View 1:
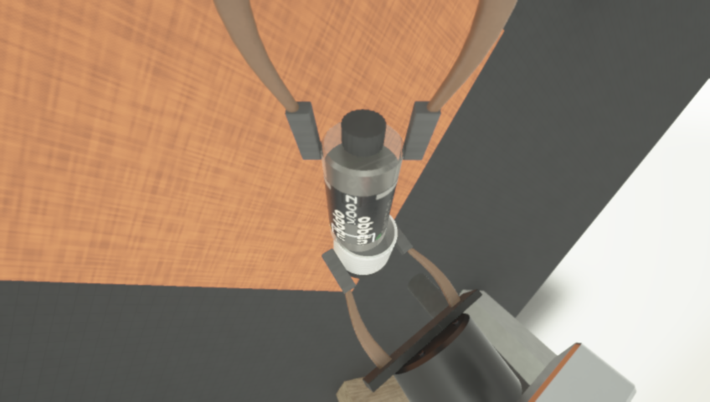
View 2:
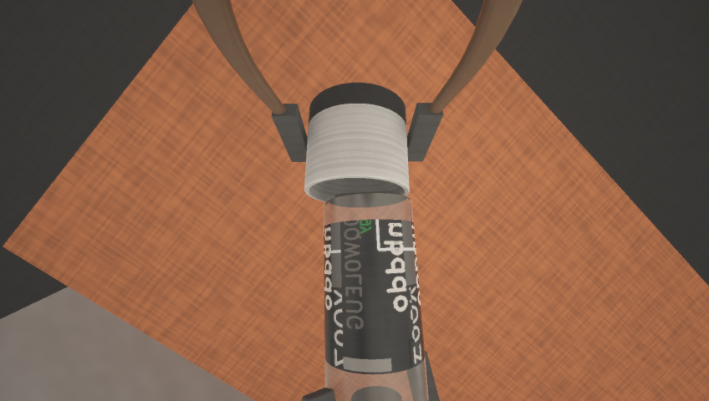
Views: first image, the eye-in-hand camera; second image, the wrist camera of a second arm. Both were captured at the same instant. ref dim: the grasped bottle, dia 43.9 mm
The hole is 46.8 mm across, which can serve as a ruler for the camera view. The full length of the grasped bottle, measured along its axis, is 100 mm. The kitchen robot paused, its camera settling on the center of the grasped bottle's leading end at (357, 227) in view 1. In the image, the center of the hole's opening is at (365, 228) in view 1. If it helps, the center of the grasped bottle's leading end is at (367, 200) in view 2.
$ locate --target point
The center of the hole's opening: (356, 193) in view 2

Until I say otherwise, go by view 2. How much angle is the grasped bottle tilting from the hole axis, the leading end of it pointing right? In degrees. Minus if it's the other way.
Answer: -3
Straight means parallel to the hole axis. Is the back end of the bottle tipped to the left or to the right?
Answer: right
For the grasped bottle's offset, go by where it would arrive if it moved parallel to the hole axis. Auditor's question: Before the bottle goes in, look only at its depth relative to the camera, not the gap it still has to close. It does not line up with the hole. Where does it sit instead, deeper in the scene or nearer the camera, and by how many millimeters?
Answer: Deeper in the scene, 4.0 mm
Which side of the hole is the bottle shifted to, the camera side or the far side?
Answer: The far side, 4.0 mm.
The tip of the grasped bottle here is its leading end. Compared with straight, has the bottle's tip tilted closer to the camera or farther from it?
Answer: Closer to the camera.
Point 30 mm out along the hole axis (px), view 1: (370, 208)
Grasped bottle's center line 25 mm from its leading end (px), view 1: (358, 209)
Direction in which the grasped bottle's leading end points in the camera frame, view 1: [-0.02, 0.58, 0.81]
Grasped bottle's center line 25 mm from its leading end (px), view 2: (369, 250)
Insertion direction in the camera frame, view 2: [0.01, -0.97, 0.25]
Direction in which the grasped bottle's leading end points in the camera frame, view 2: [-0.03, -0.97, 0.22]
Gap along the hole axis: 2.2 mm
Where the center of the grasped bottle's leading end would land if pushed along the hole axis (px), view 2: (367, 195)
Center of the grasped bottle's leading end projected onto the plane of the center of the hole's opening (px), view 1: (357, 228)
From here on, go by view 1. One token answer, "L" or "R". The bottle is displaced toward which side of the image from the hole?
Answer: L
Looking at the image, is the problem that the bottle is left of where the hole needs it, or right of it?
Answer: It's left of it.
